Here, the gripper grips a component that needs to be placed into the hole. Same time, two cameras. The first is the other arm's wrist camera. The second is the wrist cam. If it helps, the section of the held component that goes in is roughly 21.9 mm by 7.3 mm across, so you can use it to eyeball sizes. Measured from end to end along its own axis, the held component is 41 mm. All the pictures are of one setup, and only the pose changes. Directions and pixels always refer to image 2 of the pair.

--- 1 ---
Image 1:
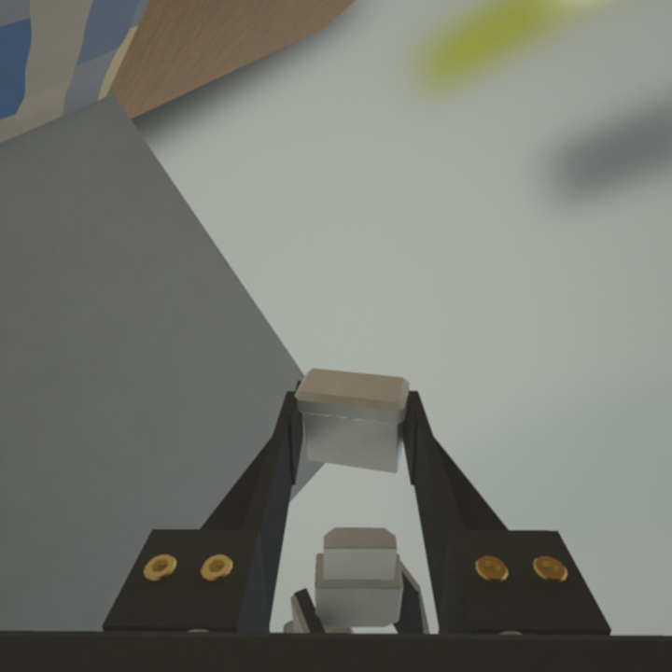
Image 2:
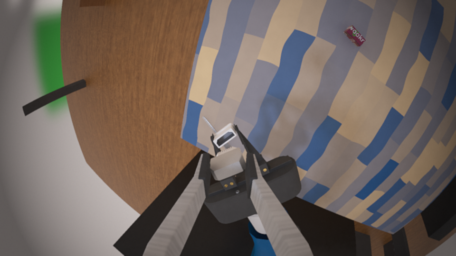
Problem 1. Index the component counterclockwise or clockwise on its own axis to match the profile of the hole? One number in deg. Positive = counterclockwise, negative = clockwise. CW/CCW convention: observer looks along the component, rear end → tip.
14.2
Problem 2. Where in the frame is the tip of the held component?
[226, 152]
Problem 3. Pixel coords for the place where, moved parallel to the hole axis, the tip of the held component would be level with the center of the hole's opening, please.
[227, 143]

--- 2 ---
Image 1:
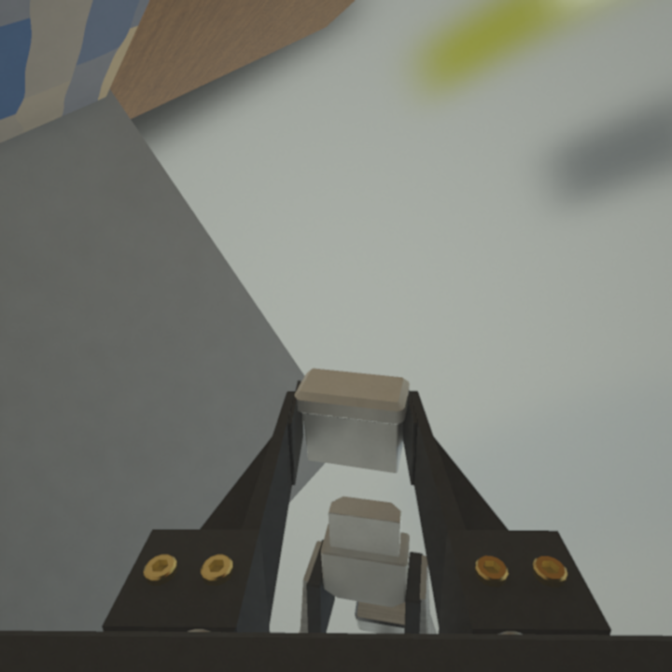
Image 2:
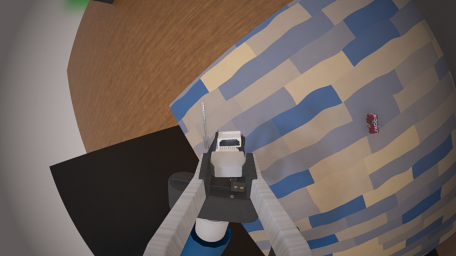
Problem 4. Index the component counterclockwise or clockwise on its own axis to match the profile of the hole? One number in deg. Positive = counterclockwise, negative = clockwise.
3.1
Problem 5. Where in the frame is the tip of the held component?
[227, 150]
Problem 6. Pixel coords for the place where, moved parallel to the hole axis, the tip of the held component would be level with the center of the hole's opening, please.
[227, 142]

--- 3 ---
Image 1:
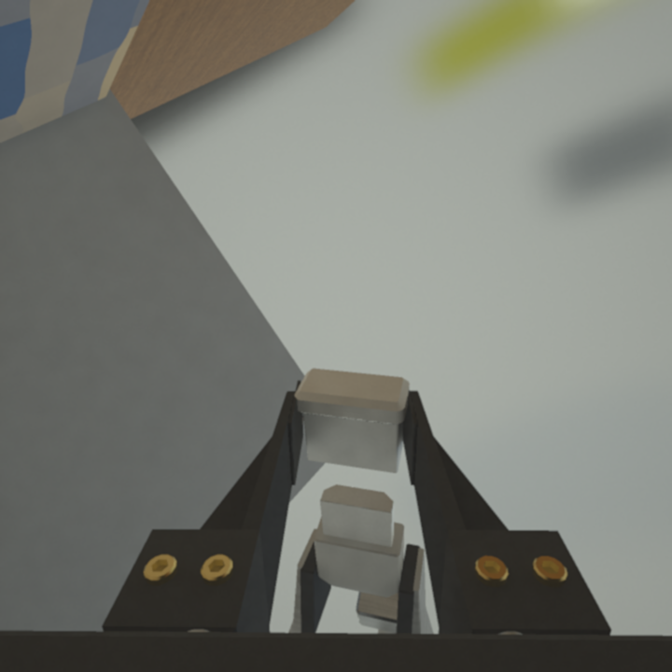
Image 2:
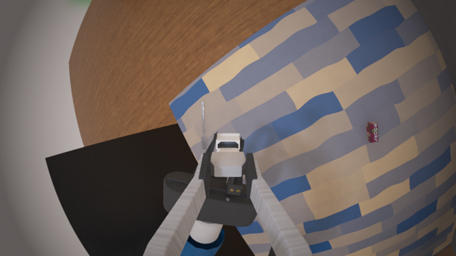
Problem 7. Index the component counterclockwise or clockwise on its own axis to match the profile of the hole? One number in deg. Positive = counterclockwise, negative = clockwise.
0.0
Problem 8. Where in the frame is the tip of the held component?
[228, 151]
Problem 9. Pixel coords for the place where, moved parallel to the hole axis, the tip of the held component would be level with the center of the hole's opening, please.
[228, 145]

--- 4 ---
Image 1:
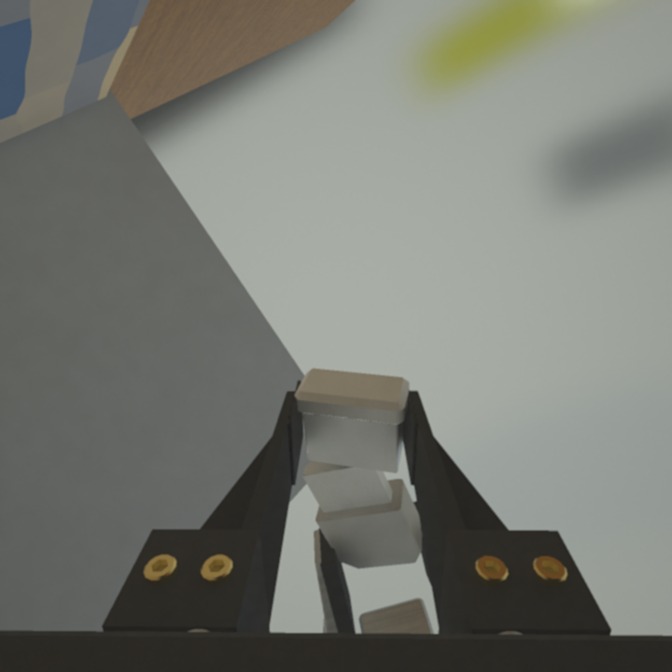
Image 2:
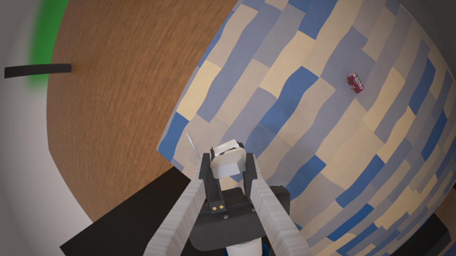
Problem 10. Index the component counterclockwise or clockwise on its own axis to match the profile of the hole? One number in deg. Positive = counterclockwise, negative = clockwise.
4.4
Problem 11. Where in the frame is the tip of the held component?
[233, 152]
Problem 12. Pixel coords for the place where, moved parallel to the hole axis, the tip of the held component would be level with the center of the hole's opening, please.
[233, 151]

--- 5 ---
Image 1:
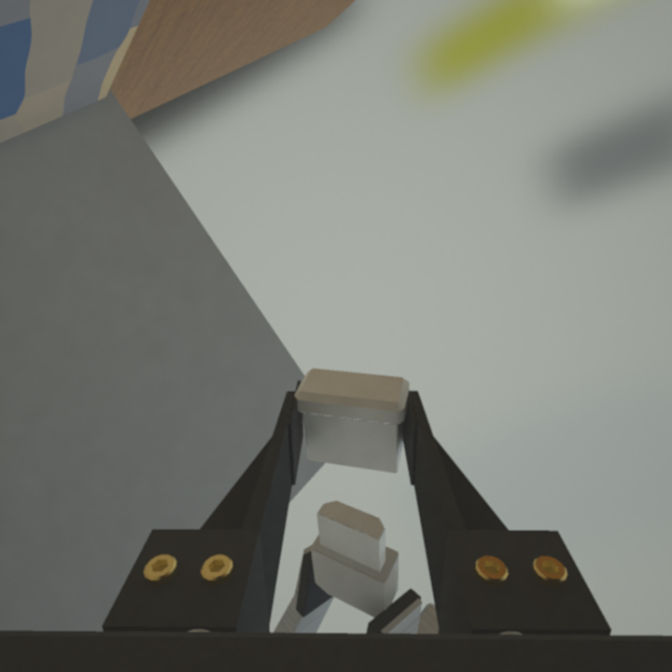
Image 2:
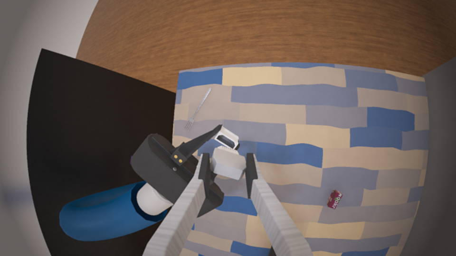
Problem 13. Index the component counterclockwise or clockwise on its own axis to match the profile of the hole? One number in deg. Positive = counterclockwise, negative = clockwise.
-14.3
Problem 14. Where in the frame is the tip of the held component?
[228, 151]
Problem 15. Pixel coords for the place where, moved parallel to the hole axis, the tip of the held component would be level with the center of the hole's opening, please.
[228, 142]
